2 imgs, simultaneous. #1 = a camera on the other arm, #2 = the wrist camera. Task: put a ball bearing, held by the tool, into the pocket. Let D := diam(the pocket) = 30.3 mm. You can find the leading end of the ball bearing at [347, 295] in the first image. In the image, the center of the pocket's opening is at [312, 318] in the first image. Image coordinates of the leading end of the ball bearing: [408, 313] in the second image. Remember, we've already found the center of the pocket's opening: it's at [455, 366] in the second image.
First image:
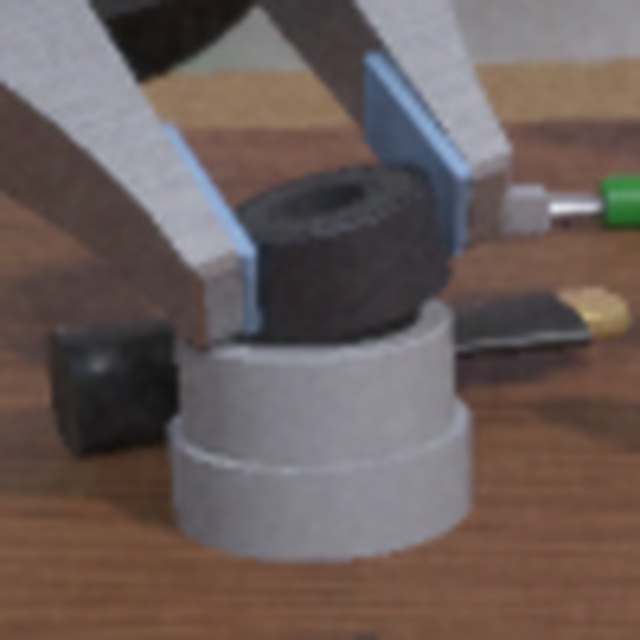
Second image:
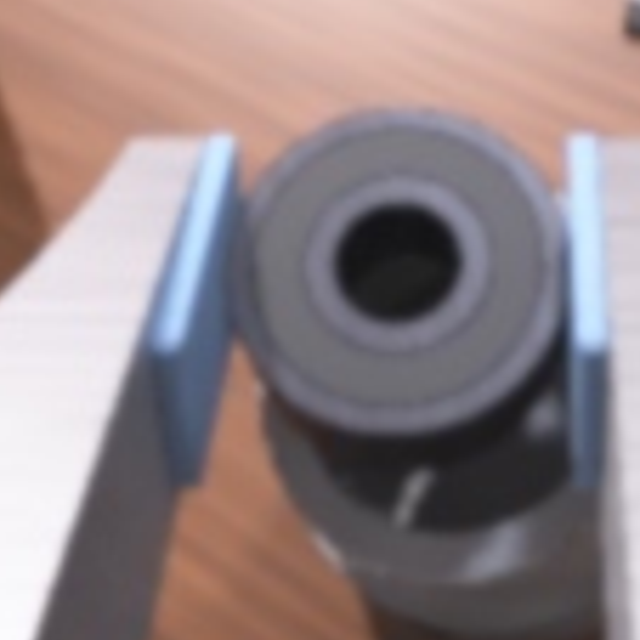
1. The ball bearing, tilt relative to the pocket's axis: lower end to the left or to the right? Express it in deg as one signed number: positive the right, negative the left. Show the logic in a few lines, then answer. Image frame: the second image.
Lower end at [408, 313]
10 mm back along its center line: [401, 277]
If it were straight, that would be at [378, 277]
The difference has a component of 21.8 px to the right
At about 11.15 px/mm, that's 21.8 / 11.15 = 2.0 mm
Its top leans asin(2.0 / 10) = 12° that way, so its lower end points to the left
Final answer: -12
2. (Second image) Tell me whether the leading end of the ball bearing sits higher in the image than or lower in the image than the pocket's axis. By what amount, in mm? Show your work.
Lower end at [408, 313], pocket at [455, 366]
Gap along the axis ≈ 3.7 mm
Pushed straight in, it lands at [418, 325]
Its miss has a component of 43.8 px toward the top of the picture
Scale that way ≈ 10.42 px/mm
Offset = 43.8 / 10.42 = 4.2 mm
Final answer: higher, 4.2 mm
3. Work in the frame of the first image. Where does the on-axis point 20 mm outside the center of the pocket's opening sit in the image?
[305, 176]
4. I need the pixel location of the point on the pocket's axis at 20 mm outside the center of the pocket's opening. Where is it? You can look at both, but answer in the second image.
[398, 297]
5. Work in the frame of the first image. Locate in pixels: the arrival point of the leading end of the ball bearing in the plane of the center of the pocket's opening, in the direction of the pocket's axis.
[349, 321]
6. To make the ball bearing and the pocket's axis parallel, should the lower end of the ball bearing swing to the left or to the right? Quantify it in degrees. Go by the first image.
left, 11°
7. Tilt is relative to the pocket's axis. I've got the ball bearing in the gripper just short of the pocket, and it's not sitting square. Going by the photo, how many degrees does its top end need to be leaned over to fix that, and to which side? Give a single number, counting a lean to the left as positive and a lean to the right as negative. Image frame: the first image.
-11°
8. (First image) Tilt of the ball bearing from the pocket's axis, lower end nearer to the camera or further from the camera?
further
